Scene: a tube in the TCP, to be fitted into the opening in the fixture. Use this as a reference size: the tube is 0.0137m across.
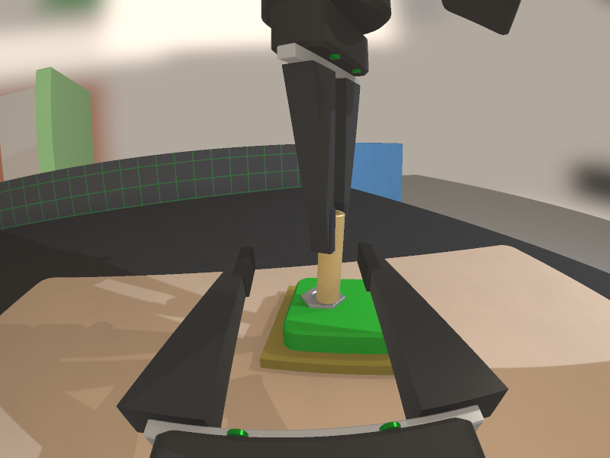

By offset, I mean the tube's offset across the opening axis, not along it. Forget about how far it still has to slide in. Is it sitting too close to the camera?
Yes

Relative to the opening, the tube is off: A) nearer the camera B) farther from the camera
A

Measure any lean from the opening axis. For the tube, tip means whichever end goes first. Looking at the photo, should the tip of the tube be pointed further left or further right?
It should be pointed further right.

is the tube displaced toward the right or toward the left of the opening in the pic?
toward the right

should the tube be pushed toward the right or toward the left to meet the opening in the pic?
toward the left
